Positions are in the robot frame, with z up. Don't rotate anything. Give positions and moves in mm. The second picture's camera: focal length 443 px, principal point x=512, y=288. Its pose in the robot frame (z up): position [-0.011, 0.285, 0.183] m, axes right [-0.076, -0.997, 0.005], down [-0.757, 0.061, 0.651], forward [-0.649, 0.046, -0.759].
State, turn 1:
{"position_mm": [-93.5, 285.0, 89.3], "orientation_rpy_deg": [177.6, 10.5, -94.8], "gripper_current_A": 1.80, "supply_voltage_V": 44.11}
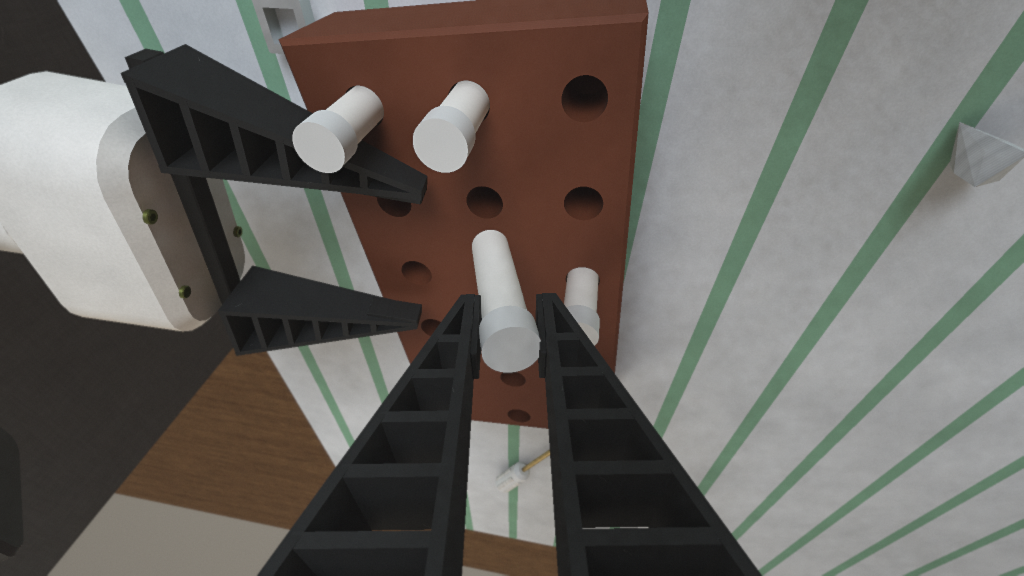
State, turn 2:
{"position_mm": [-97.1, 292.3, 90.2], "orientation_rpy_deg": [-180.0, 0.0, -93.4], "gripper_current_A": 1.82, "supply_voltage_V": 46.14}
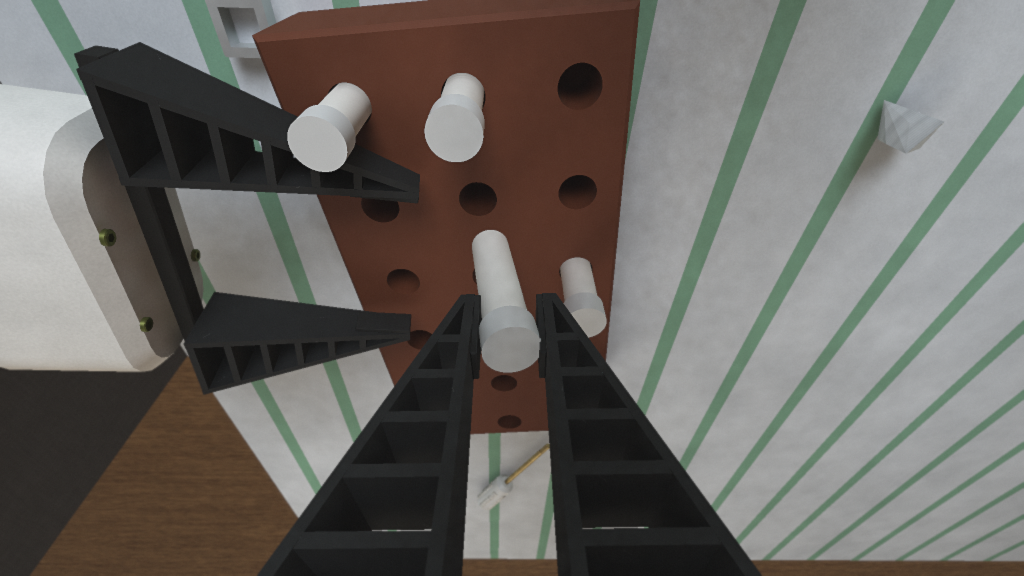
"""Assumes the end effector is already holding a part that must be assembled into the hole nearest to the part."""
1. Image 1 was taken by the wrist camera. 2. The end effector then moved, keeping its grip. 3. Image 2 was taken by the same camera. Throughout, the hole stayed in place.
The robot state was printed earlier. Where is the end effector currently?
[-97.1, 292.3, 90.2]
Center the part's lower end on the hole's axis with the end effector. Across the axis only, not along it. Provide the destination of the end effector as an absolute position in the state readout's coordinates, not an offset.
[-88.2, 296.2, 90.2]
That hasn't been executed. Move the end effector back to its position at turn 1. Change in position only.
[3.6, -7.3, -0.9]
